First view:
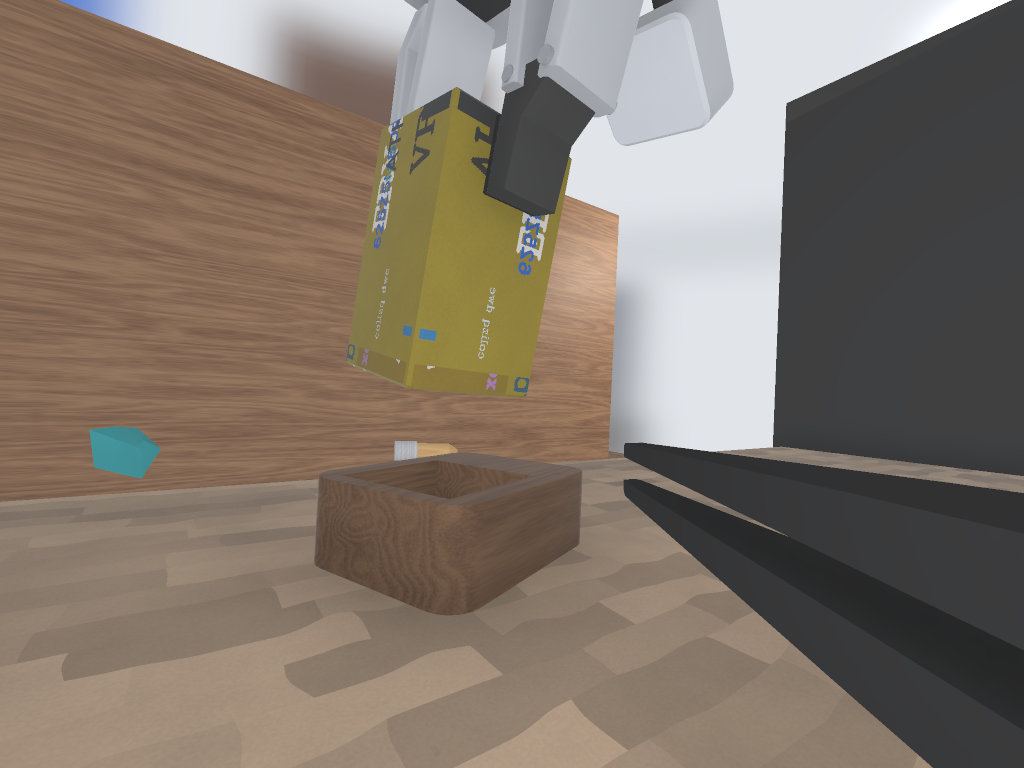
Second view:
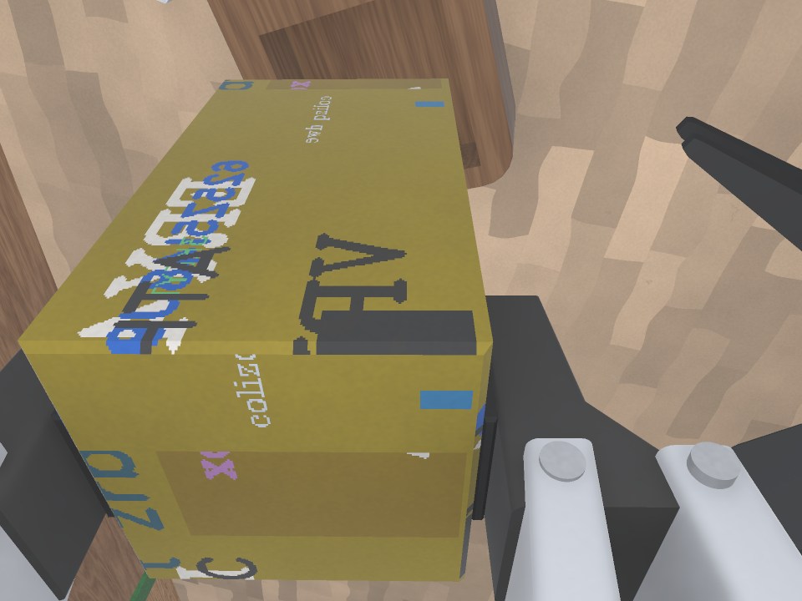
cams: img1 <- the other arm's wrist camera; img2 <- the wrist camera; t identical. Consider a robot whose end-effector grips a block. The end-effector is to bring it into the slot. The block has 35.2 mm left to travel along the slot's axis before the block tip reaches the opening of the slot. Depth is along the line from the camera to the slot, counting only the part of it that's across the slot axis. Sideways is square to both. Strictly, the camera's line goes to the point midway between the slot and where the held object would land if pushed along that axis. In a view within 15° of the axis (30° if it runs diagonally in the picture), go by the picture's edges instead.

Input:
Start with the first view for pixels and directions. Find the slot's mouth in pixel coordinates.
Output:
(441, 475)
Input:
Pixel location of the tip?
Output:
(434, 380)
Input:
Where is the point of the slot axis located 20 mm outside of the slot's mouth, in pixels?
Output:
(444, 422)
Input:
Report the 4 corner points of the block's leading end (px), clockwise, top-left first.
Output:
(349, 364), (453, 375), (522, 398), (406, 388)
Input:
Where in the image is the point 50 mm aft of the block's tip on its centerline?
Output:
(458, 243)
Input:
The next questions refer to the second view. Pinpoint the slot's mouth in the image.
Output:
(374, 103)
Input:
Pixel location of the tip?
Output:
(344, 179)
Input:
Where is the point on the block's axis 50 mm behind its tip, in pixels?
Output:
(318, 309)
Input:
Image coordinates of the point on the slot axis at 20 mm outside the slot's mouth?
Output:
(357, 133)
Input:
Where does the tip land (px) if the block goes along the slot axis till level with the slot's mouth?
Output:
(374, 120)
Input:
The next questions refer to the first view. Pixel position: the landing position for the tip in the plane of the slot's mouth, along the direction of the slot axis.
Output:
(429, 476)
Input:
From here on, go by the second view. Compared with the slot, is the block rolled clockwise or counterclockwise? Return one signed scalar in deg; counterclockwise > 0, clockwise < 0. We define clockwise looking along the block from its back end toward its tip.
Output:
-16.6
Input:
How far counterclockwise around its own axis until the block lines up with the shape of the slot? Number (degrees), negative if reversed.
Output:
16.6
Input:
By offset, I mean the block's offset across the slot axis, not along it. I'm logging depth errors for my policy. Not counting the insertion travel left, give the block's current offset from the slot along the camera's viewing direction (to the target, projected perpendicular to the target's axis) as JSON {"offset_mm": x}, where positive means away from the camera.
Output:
{"offset_mm": 4.4}
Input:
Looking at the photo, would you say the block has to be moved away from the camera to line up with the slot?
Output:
No
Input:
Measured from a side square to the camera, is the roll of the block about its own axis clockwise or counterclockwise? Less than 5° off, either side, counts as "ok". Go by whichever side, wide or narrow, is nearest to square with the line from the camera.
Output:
Counterclockwise
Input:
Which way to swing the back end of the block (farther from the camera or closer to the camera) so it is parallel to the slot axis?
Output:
Farther
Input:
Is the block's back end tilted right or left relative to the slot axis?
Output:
Right
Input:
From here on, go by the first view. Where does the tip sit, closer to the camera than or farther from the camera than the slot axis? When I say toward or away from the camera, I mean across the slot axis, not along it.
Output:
Closer
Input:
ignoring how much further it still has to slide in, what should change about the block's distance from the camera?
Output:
make it farther
